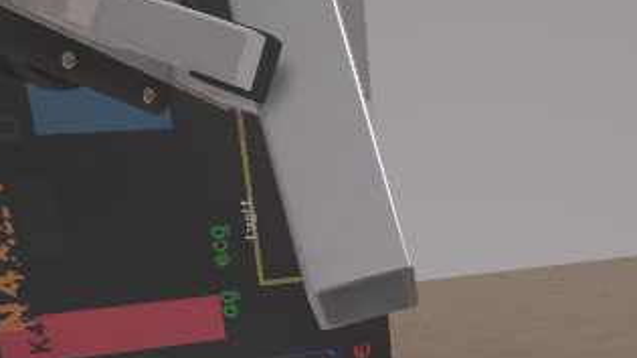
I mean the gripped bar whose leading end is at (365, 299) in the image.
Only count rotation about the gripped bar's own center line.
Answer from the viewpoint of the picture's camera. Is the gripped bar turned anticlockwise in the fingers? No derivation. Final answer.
No
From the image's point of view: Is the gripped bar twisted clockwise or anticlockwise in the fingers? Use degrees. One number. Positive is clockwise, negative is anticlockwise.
28
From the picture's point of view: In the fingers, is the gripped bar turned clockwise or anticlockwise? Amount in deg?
28 degrees clockwise
